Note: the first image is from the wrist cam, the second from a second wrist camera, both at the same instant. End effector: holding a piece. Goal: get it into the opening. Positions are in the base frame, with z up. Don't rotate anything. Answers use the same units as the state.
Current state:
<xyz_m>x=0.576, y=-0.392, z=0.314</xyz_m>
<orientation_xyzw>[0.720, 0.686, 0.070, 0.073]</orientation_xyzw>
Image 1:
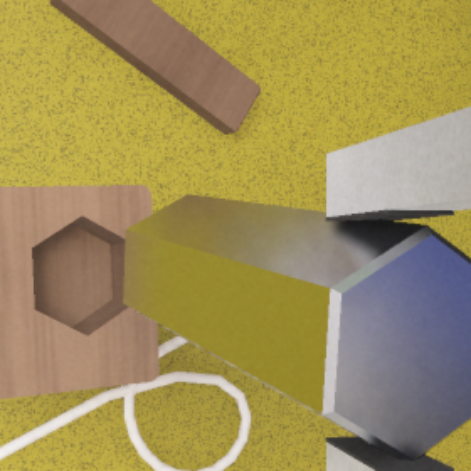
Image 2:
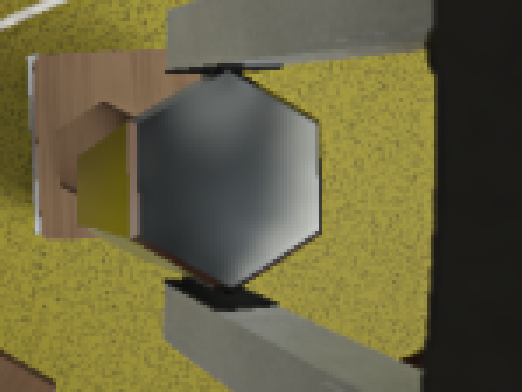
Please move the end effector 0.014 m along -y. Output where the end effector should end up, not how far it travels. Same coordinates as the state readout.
x=0.576, y=-0.406, z=0.314
